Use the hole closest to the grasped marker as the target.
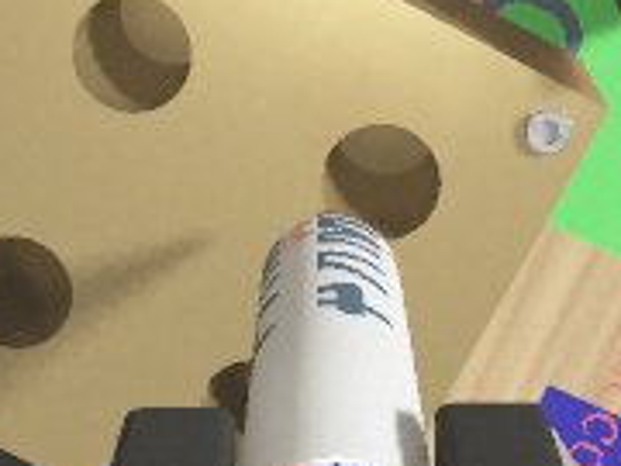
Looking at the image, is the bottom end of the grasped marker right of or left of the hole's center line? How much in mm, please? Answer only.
5.6 mm left
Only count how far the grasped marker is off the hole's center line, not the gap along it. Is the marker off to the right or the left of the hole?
It's off to the left.
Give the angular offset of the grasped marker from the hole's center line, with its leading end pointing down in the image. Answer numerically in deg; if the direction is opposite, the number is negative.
1
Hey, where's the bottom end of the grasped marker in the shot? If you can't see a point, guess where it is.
(328, 213)
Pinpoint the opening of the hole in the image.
(380, 182)
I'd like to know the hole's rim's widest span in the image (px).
120
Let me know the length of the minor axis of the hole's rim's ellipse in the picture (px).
116
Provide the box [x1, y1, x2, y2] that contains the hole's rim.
[321, 123, 440, 240]
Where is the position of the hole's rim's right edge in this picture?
(440, 183)
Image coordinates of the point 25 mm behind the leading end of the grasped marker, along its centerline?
(329, 267)
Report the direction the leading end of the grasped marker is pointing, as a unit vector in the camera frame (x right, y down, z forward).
[0.00, -0.27, 0.96]
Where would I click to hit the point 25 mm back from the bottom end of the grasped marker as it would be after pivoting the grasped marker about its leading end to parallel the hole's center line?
(317, 270)
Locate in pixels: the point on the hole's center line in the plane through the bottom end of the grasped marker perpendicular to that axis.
(377, 213)
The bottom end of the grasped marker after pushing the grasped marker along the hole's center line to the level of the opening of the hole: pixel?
(334, 182)
